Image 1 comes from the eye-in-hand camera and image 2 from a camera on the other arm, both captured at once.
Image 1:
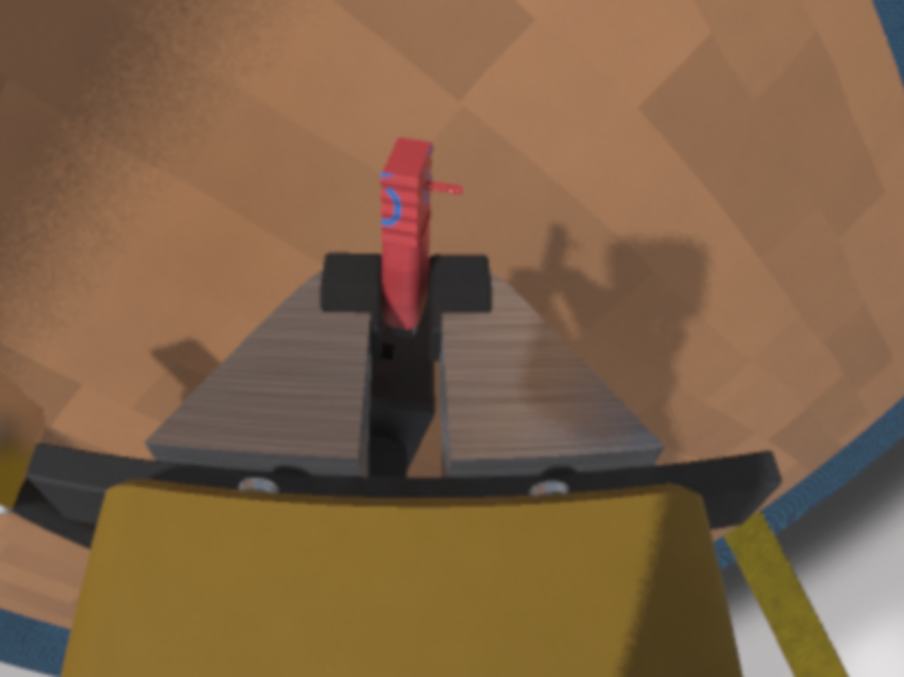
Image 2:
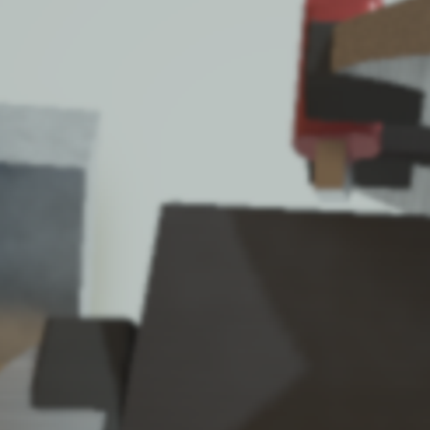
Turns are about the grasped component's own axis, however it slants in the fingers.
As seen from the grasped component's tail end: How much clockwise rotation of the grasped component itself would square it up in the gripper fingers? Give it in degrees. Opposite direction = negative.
-13

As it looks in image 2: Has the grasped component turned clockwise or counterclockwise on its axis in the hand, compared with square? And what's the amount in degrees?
counterclockwise, 13°

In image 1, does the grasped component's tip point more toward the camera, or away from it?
away

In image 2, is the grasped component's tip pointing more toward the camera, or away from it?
toward
